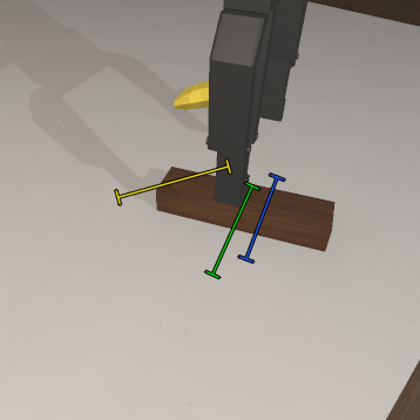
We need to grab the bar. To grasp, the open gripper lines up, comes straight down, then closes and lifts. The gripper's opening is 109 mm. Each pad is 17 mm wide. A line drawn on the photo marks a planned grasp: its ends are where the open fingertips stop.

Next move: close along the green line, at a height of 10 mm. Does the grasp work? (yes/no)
yes
